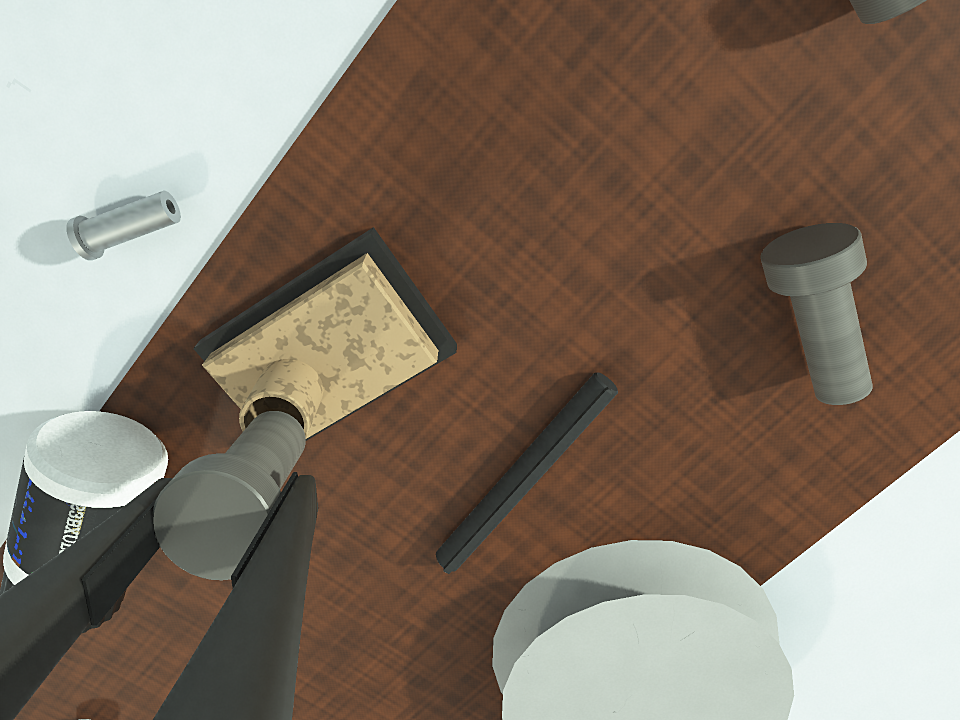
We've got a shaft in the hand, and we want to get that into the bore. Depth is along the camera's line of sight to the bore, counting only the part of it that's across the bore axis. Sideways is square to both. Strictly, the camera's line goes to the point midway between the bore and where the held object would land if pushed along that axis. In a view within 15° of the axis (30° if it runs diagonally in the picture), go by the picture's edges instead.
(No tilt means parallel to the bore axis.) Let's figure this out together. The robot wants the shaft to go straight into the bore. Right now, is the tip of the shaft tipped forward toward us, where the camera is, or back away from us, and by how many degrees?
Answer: Back away from us, 7 degrees.

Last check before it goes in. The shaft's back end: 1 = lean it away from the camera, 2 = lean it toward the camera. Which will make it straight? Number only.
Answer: 1

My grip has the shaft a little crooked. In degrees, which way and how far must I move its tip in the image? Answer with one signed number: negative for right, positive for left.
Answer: 5°

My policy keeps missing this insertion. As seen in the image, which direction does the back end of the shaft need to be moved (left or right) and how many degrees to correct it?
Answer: Right, 5 degrees

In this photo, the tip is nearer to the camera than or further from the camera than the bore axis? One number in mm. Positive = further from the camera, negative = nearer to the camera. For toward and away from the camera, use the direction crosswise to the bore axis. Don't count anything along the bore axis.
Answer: 3.0
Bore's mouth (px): (274, 423)
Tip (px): (276, 438)
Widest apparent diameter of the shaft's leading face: 59 px
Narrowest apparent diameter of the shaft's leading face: 53 px
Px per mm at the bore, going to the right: 4.0
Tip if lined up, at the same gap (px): (272, 425)
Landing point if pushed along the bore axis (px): (277, 435)
